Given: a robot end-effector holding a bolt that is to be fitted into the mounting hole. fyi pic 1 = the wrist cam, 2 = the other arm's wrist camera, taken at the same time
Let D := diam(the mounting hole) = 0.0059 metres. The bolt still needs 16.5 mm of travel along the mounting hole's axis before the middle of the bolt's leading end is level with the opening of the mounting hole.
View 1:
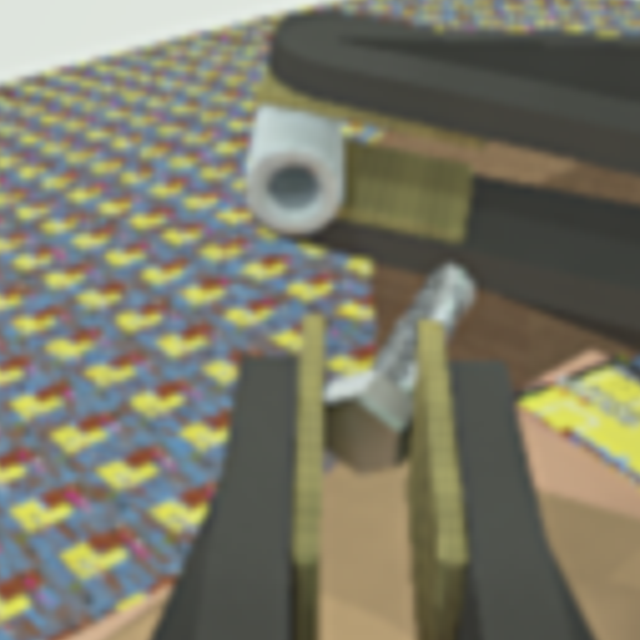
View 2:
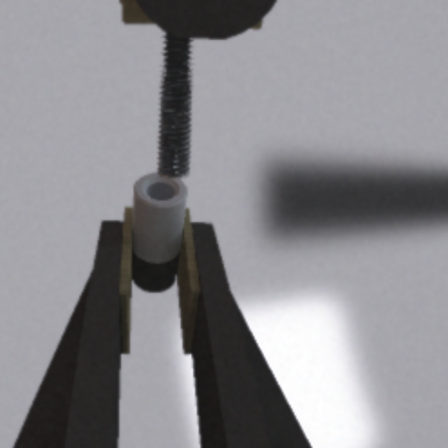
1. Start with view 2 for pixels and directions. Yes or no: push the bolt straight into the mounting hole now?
No. Swing the bolt's rear end 4° to the right and 21° toward the viewer, pivoting on its leading end. Shift the bolt 2 mm to the left and 17 mm away from the viewer. Then guide it straight in.

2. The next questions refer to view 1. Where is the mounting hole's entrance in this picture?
(293, 191)

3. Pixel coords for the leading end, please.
(451, 286)

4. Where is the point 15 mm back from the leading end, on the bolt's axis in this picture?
(403, 365)

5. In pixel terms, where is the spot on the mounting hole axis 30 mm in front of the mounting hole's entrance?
(279, 347)

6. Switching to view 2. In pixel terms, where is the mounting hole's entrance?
(160, 187)

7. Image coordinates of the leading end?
(173, 174)

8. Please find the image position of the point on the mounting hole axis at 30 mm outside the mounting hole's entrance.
(173, 46)

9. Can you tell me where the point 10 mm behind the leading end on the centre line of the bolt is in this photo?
(175, 107)

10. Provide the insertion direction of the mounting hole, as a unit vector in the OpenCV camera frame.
[-0.09, 0.79, 0.61]

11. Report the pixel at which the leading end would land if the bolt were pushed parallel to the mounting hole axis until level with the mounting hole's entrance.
(165, 249)

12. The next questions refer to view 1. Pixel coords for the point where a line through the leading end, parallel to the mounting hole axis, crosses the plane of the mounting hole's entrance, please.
(441, 208)

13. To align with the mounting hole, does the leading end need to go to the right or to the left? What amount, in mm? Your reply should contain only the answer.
Left, 17 mm
